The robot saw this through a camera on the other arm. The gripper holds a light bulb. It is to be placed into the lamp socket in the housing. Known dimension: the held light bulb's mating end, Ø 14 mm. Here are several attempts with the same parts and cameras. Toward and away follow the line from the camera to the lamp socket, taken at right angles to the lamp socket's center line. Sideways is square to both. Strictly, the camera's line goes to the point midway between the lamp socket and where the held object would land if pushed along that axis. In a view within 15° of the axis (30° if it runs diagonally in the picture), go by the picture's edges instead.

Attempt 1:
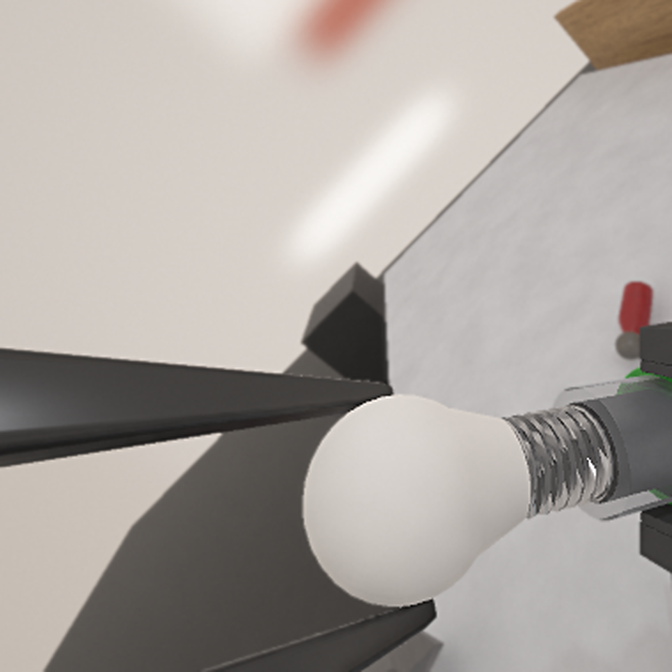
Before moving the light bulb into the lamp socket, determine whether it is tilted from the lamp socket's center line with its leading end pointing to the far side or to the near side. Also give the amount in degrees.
0 degrees
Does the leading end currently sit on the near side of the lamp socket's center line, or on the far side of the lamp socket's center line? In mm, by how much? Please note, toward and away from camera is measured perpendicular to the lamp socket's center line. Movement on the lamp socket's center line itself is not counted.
0 mm
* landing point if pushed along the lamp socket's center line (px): [585, 450]

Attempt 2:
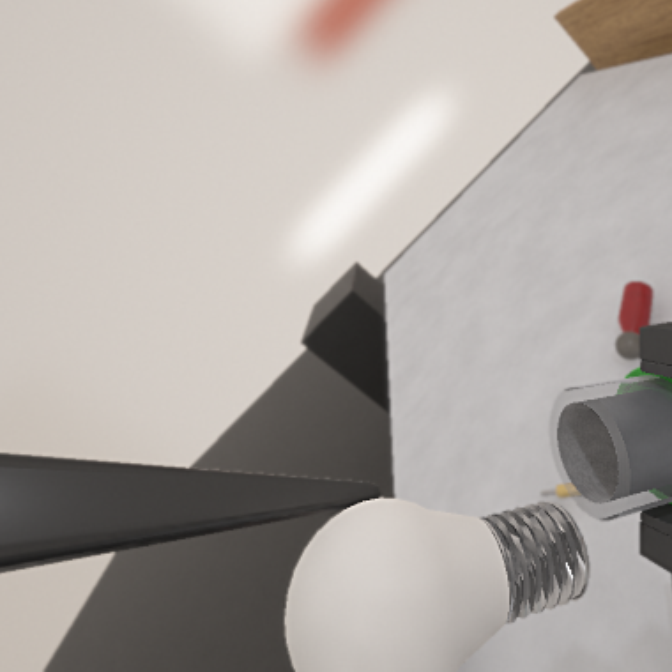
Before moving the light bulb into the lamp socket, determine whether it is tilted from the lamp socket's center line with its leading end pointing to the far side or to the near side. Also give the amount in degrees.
3 degrees to the far side
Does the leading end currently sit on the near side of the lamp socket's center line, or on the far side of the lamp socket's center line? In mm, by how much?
11 mm to the far side
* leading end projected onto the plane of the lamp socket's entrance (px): [575, 543]
